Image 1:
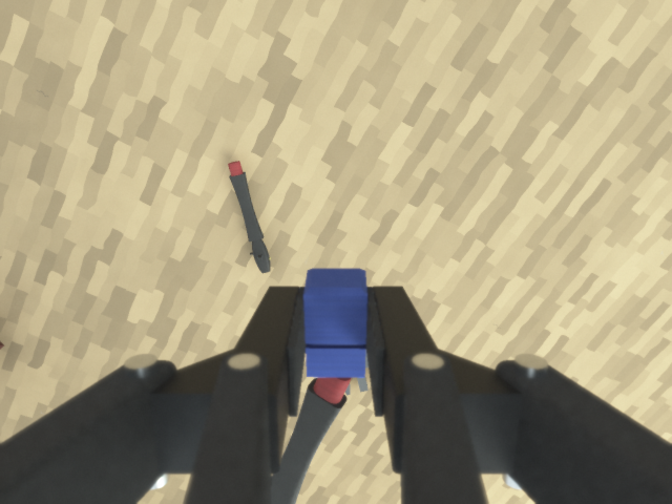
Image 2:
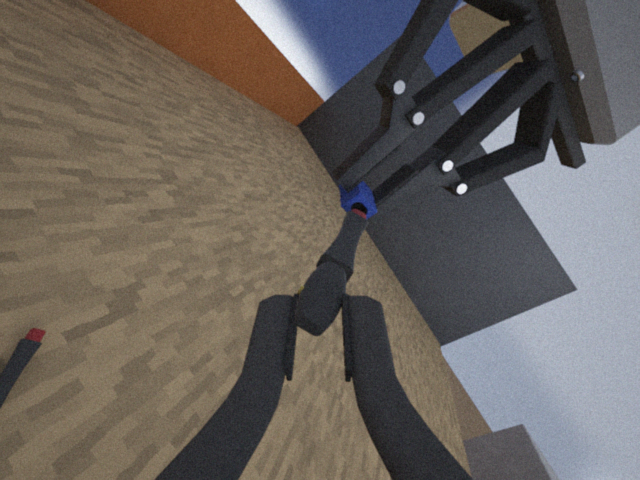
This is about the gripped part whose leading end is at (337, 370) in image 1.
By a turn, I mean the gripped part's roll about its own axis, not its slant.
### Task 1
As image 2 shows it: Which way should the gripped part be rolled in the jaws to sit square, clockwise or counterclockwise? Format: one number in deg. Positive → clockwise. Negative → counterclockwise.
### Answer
-26
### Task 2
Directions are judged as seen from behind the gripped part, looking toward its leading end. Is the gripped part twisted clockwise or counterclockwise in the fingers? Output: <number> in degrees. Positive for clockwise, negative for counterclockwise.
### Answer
+26
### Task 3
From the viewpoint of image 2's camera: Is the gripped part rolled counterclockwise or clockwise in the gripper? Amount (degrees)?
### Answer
26° clockwise
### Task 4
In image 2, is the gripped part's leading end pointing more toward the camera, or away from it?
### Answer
away
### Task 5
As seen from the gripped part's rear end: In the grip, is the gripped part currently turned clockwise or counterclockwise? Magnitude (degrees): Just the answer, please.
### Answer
26° clockwise
